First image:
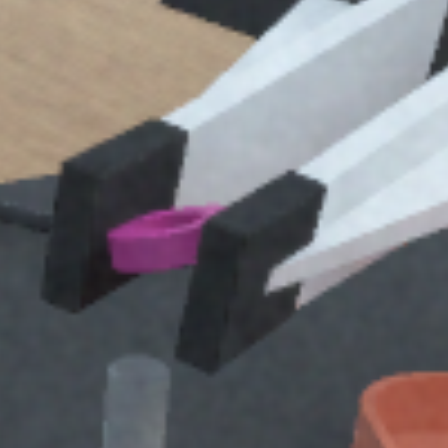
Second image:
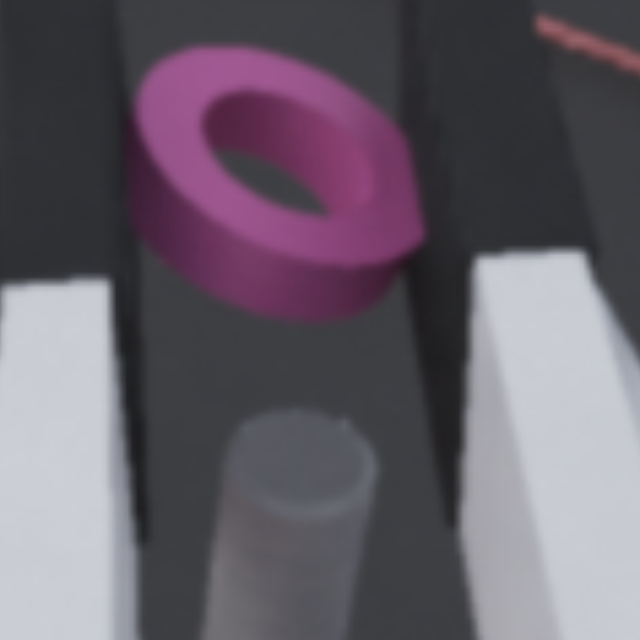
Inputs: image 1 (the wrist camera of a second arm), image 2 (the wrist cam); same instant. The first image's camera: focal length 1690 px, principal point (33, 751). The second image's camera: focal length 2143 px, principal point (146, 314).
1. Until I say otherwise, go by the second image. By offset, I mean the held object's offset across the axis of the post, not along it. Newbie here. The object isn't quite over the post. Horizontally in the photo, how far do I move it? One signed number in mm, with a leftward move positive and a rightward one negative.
-4.5 mm
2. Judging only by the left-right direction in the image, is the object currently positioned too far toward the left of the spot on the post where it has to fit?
Yes
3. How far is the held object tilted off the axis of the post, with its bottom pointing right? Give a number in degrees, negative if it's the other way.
-17
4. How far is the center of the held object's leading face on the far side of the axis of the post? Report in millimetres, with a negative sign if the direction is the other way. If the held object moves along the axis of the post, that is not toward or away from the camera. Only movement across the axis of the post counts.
0.5
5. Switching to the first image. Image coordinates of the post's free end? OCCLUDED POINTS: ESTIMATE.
(139, 367)
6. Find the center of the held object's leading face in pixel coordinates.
(174, 255)
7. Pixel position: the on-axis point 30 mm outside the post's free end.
(159, 148)
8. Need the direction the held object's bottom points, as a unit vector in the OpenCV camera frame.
[0.20, 0.87, 0.45]
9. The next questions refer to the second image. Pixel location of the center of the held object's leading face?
(254, 212)
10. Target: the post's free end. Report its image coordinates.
(302, 455)
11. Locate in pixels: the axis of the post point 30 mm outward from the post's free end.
(370, 32)
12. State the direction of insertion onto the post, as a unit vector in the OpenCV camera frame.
[-0.06, 0.73, 0.68]
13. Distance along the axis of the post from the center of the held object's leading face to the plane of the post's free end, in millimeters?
17.3 mm
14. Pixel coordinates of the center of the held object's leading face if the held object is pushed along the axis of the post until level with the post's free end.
(226, 438)
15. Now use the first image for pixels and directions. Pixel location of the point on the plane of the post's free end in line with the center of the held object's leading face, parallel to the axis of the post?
(162, 378)
